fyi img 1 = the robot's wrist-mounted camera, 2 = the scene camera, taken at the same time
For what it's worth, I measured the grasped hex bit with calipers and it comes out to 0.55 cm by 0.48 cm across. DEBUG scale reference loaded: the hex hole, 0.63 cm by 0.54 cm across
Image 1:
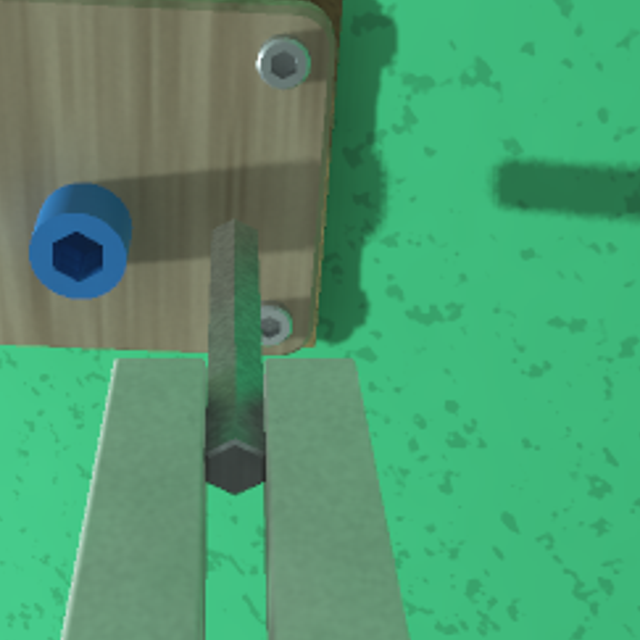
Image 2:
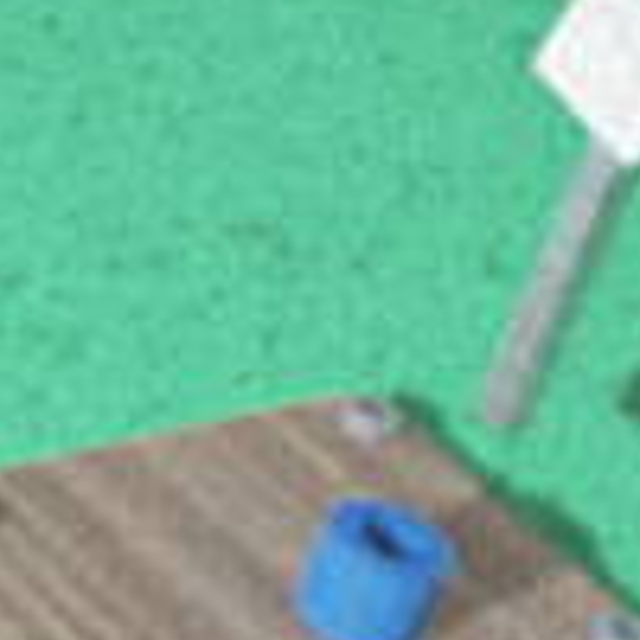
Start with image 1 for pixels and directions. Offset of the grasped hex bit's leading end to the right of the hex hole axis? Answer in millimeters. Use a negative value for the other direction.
16
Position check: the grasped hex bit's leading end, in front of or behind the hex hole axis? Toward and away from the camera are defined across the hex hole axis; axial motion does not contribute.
in front
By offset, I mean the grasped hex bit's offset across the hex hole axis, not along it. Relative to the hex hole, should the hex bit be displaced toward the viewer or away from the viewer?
Away from the viewer
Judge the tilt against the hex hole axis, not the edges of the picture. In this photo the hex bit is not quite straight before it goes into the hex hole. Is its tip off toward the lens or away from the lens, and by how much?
Away from the lens, 2°
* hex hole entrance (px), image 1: (77, 257)
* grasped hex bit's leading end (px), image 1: (234, 241)
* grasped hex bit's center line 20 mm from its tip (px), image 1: (235, 335)
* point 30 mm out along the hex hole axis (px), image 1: (38, 412)
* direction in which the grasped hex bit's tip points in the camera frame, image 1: [-0.03, -0.54, 0.84]
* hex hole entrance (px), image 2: (392, 538)
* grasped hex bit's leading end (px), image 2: (504, 418)
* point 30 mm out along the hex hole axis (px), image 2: (532, 226)
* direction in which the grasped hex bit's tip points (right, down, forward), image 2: [-0.35, 0.87, 0.36]
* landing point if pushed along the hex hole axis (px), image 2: (483, 465)
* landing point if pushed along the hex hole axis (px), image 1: (235, 220)
